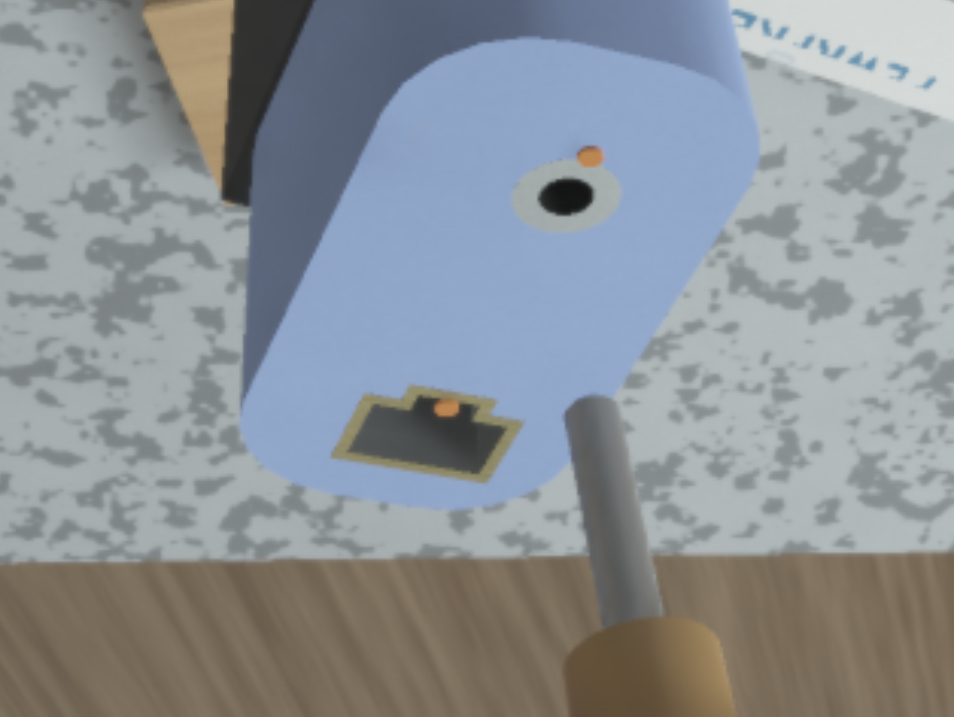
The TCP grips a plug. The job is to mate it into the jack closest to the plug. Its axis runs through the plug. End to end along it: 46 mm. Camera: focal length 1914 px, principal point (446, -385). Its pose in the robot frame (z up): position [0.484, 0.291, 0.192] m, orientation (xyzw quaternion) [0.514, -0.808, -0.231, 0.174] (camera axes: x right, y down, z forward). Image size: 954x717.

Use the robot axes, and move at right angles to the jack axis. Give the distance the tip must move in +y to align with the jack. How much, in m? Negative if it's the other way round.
-0.0004
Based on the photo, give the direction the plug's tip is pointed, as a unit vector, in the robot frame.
[0.02, 0.07, -1.00]
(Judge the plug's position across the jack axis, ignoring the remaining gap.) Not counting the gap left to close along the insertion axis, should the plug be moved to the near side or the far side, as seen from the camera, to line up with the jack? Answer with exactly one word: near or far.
near
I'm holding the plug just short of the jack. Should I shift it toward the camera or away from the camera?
I should shift it toward the camera.
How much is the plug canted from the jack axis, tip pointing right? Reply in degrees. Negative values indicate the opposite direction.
-4
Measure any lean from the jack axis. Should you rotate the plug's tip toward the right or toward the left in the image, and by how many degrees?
Toward the right, 4°
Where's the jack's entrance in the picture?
(566, 196)
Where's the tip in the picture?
(590, 406)
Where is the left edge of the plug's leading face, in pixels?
(570, 409)
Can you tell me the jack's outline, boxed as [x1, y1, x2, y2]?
[538, 177, 594, 215]
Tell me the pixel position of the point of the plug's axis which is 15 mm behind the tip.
(632, 615)
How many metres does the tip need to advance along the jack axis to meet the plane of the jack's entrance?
0.0174 m
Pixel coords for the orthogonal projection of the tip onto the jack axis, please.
(590, 396)
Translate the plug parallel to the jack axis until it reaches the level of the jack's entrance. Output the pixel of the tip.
(566, 205)
